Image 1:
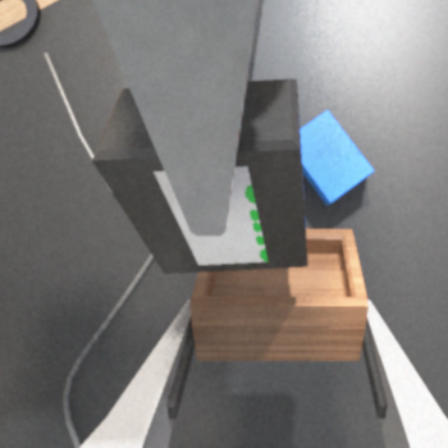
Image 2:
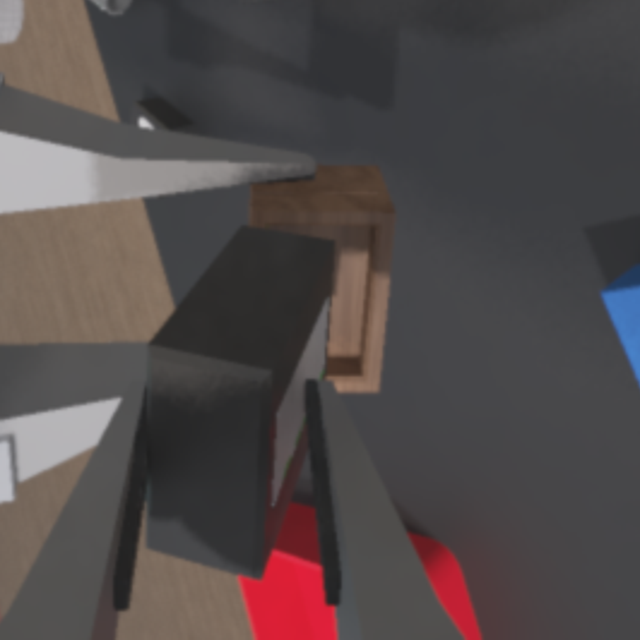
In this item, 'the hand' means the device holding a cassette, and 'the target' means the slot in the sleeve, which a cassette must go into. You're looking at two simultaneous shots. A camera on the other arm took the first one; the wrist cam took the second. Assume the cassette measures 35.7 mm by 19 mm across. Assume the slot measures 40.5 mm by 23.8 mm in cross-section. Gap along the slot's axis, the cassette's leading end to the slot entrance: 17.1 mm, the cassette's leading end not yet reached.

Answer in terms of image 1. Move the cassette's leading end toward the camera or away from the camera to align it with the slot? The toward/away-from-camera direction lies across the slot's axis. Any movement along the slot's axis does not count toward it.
away
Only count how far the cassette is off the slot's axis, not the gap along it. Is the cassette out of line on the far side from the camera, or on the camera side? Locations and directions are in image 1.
On the camera side, 8.1 mm.
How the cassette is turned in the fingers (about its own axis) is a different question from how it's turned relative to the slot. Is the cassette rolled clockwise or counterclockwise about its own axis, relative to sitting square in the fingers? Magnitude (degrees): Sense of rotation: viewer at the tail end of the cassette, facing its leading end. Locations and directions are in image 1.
clockwise, 1°
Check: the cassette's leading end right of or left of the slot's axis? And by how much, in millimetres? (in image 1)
left, 11.6 mm
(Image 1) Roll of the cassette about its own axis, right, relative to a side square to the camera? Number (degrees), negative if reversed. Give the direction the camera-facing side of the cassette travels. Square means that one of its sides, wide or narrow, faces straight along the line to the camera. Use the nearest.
-18
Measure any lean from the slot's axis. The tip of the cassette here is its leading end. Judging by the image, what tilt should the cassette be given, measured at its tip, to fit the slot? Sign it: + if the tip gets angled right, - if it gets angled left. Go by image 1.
-6°
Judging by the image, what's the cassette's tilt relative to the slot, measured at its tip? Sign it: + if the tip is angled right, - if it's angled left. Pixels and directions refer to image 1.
6°
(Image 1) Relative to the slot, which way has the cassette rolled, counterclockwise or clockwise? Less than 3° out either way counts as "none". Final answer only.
none
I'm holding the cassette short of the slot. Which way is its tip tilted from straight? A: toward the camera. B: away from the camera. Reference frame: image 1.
B
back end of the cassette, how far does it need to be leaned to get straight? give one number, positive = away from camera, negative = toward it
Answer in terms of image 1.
+18°
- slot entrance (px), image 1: [280, 262]
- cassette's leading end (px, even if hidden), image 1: [239, 238]
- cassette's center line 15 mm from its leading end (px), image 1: [229, 206]
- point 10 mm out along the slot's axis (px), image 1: [280, 237]
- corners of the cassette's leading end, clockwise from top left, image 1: [182, 215], [300, 209], [303, 264], [171, 271]
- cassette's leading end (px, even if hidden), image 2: [285, 311]
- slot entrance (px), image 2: [318, 306]
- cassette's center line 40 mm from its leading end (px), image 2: [215, 445]
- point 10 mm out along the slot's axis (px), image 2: [322, 334]
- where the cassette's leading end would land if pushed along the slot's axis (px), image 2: [281, 263]
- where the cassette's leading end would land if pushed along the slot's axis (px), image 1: [241, 285]
